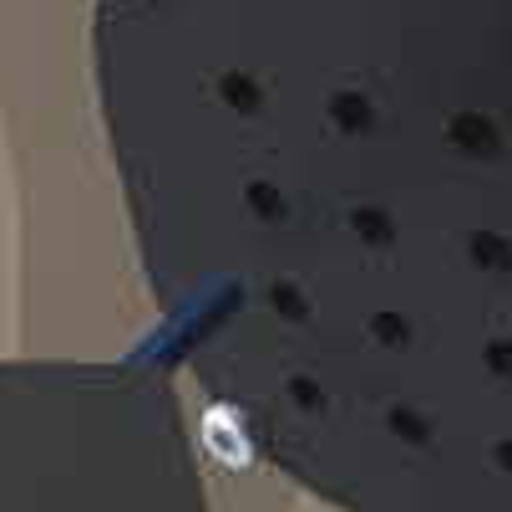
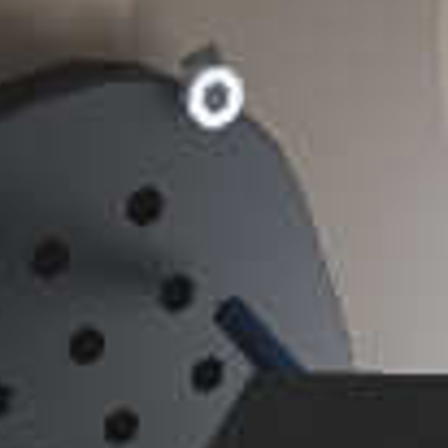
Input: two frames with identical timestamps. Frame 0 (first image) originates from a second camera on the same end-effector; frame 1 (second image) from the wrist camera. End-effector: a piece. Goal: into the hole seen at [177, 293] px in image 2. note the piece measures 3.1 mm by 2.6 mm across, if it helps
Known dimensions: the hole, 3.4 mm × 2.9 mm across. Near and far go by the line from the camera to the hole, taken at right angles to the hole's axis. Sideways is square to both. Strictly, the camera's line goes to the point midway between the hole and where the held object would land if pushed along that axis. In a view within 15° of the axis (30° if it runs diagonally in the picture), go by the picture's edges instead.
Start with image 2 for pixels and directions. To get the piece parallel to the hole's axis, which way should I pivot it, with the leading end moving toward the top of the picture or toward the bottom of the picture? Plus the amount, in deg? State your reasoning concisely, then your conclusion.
Leading end at [229, 311]
10 mm back along its center line: [287, 378]
If it were straight, that would be at [300, 356]
The difference has a component of 25.4 px toward the bottom of the picture
At about 14.08 px/mm, that's 25.4 / 14.08 = 1.8 mm
Its back end leans asin(1.8 / 10) = 10° that way, so its leading end points toward the top of the picture
=> 10 deg down
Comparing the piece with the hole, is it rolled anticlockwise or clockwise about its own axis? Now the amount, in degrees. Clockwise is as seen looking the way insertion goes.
10 deg clockwise
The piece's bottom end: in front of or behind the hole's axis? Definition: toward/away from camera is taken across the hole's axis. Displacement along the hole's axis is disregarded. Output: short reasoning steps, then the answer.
Image 2: leading end at [229, 311], hole at [177, 293]
Image 1: leading end at [227, 291], hole at [288, 302]
Let g be the gap along the axis, d the offset away from image 2's camera, and s the offset downward in image 2
s ≈ -1.0 mm
In image 2 it looks 4.1 mm out along the axis: 0.56 g + 0.83 d + 0.01 s = 4.1
In image 1 it looks 2.3 mm out along the axis: 0.79 g - 0.14 d - 0.59 s = 2.3
Solving: g = 2.7 mm, d = 3.1 mm
=> behind
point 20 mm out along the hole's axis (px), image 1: [92, 490]
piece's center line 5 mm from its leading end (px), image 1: [187, 329]
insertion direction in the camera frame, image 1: [0.62, -0.50, 0.61]
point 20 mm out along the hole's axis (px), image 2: [321, 387]
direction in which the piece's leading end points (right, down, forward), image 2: [-0.53, -0.41, 0.74]
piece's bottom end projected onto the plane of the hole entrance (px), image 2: [211, 300]
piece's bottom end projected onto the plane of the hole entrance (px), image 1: [252, 268]
